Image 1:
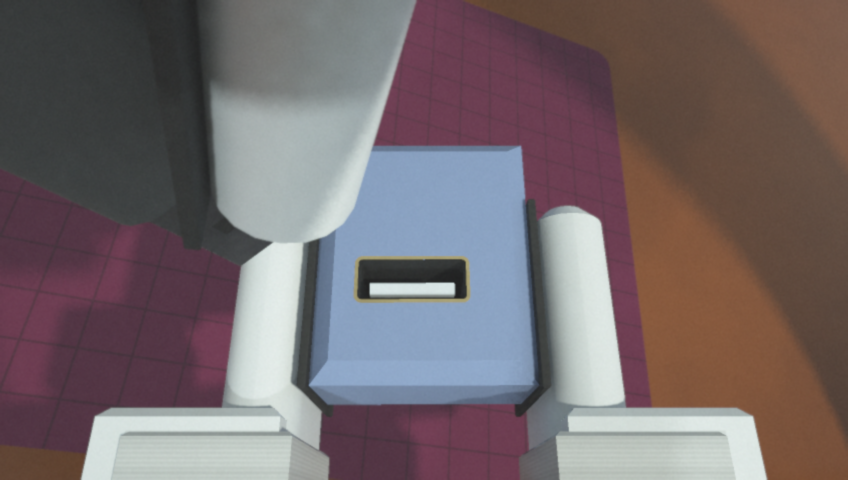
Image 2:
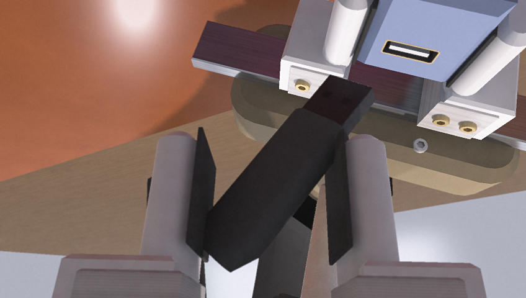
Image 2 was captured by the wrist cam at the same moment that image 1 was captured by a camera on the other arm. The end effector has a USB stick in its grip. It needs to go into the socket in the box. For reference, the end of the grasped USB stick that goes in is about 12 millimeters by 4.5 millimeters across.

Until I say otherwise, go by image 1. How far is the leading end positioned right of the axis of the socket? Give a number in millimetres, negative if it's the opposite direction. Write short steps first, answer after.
Leading end at (284, 213), socket at (412, 279)
Gap along the axis ≈ 14.0 mm
Pushed straight in, it lands at (310, 267)
Its miss has a component of 95.0 px left
Scale that way ≈ 8.85 px/mm
Offset = 95.0 / 8.85 = 10.7 mm
Final answer: -10.7
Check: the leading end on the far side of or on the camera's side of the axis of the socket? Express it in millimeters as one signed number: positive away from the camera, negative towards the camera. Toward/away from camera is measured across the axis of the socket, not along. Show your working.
Image 1: leading end at (284, 213), socket at (412, 279)
Image 2: leading end at (352, 86), socket at (409, 51)
Let g be the gap along the axis, d the offset away from image 1's camera, and s the offset to the right in image 1
s ≈ -10.7 mm
In image 1 it looks 6.7 mm out along the axis: 0.34 g + 0.91 d + 0.22 s = 6.7
In image 2 it looks 8.9 mm out along the axis: 0.81 g - 0.59 d - 0.03 s = 8.9
Solving: g = 14.0 mm, d = 4.7 mm
Final answer: 4.7
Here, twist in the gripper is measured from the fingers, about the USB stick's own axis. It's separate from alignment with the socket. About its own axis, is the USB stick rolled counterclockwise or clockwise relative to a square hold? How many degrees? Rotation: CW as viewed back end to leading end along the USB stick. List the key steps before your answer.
Across its leading end, its midline runs from (234, 249) to (335, 175)
Square in the fingers, that would run from (231, 223) to (340, 202)
So it's rolled about 29° counterclockwise
Final answer: counterclockwise, 29°
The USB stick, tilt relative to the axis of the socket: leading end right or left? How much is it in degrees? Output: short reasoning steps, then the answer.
Leading end at (284, 213)
20 mm back along its center line: (102, 91)
If it were straight, that would be at (215, 71)
The difference has a component of 122.1 px left
At about 16.37 px/mm, that's 122.1 / 16.37 = 7.5 mm
Its back end leans asin(7.5 / 20) = 22° that way, so its leading end points right
Final answer: right, 22°
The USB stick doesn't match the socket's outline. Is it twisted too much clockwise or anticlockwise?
anticlockwise
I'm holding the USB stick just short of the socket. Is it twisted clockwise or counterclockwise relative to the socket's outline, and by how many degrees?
Counterclockwise, 28 degrees.
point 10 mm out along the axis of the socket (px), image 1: (410, 244)
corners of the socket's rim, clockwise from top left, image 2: (387, 40), (439, 52), (430, 63), (381, 51)
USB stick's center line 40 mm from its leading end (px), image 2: (243, 221)
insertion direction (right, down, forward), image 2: [0.28, -0.91, 0.31]
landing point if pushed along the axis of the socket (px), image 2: (364, 37)
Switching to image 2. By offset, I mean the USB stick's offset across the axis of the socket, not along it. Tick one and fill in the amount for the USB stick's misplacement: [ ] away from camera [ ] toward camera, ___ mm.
Toward camera, 3.3 mm
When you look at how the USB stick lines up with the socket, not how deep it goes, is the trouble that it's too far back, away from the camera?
No
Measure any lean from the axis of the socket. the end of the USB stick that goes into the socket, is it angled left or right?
right
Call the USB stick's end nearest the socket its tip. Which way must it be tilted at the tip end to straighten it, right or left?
left
